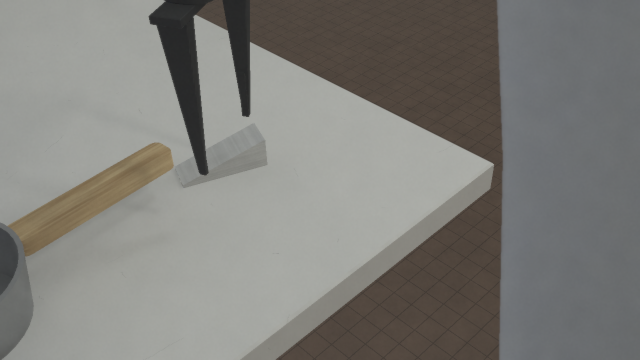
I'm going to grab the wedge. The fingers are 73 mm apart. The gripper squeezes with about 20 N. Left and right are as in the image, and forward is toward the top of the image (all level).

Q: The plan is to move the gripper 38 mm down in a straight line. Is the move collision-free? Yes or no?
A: No
